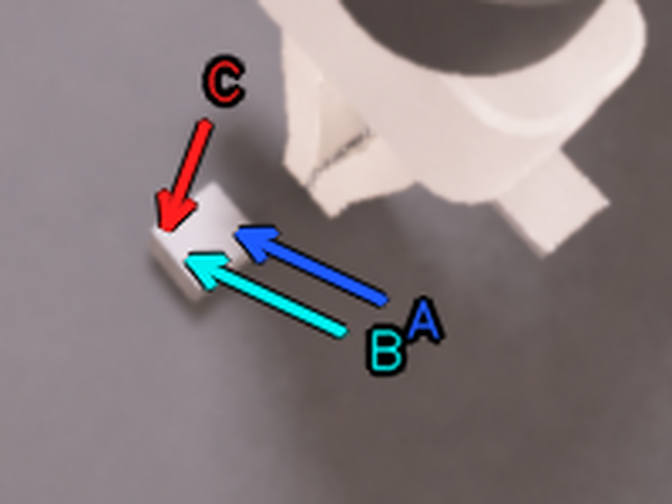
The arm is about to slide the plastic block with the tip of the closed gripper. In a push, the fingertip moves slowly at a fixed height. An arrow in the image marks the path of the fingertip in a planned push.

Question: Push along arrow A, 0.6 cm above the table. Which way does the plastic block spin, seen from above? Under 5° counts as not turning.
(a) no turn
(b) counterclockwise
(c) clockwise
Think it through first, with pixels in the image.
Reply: The push goes from (381, 299) to (242, 233).
In the image, it goes mostly left.
The center of mass is at (203, 242). Projected to the push's height, it's at (201, 246).
The push's line passes above the center of mass.
Pushing left, above the center of mass, turns it counterclockwise.
Answer: b
